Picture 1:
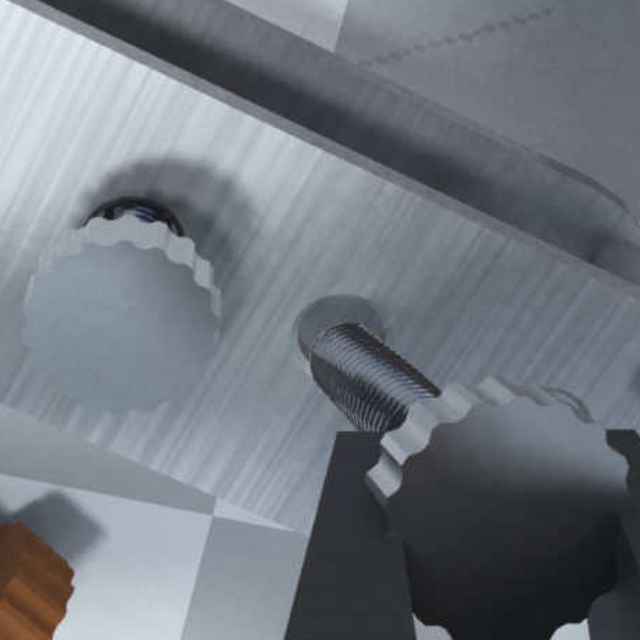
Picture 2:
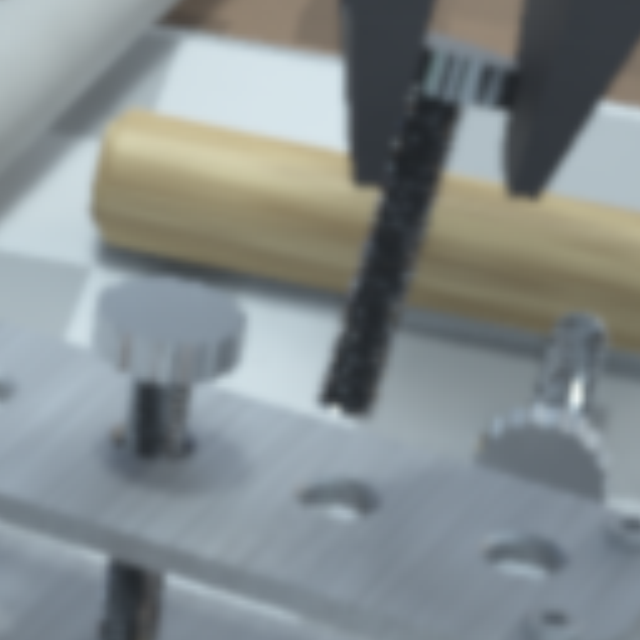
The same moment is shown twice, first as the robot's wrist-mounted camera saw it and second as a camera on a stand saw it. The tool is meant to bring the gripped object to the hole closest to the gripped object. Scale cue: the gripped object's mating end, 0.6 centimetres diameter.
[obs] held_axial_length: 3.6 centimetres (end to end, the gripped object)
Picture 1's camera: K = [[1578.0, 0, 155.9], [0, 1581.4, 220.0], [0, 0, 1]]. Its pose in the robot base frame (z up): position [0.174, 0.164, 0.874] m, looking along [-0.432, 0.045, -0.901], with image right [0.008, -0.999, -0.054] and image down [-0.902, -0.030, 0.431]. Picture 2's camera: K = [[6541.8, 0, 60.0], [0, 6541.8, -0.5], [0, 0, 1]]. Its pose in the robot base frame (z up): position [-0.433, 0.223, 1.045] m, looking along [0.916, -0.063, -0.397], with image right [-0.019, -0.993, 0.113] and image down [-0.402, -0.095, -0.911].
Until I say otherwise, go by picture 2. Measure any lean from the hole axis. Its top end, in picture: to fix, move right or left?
left
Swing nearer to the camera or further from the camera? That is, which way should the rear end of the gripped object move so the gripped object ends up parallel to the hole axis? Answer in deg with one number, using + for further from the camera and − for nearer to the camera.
-17
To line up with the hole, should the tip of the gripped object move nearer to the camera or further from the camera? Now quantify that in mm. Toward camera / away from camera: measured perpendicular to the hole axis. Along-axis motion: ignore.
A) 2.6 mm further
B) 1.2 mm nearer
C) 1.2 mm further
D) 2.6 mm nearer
D
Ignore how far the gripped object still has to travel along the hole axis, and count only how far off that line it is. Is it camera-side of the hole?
No.
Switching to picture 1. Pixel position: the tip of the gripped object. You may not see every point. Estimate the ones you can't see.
(345, 358)
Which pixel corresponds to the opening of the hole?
(341, 339)
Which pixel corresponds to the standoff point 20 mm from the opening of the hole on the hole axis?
(356, 482)
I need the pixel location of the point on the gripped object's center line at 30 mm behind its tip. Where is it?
(474, 488)
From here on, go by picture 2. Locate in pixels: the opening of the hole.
(336, 496)
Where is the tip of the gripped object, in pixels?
(343, 411)
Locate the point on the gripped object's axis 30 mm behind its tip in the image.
(434, 107)
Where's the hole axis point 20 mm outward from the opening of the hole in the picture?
(364, 306)
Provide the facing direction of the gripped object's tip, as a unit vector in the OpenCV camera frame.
[-0.28, 0.95, 0.11]
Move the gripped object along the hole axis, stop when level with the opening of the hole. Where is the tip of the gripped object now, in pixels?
(332, 482)
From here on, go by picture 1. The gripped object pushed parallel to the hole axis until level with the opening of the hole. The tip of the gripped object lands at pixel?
(340, 311)
